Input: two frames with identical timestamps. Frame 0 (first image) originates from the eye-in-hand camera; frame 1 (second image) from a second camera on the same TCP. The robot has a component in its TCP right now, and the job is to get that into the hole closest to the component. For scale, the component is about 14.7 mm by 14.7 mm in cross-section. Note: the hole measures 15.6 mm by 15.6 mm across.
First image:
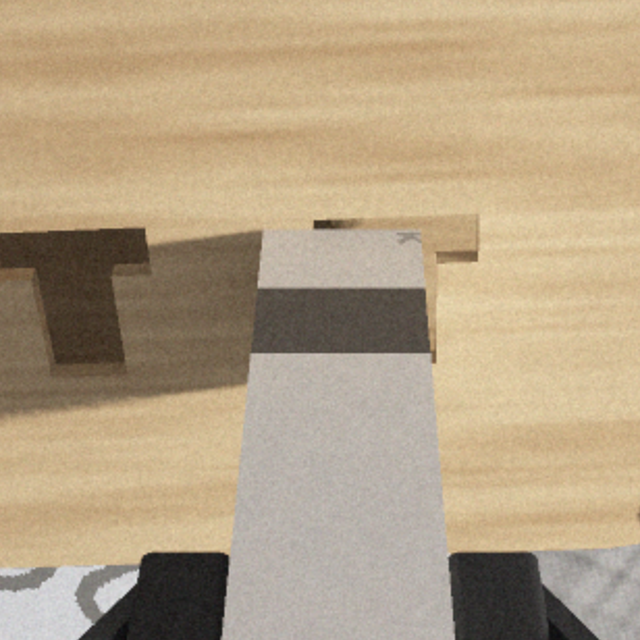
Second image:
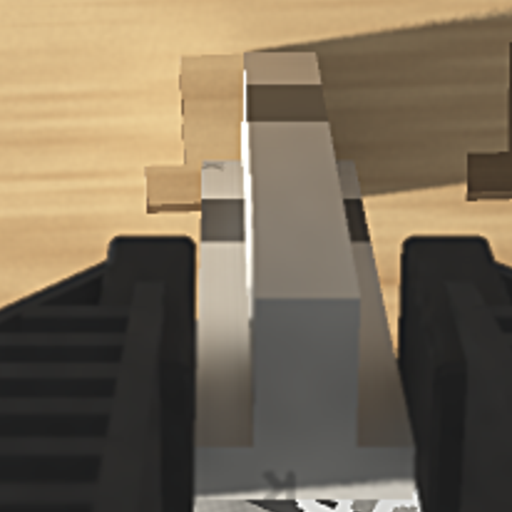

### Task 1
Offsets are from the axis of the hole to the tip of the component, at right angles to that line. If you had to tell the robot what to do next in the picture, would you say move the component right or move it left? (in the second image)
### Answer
I'd say move it left.
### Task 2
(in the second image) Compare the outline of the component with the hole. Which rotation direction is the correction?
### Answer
Counterclockwise
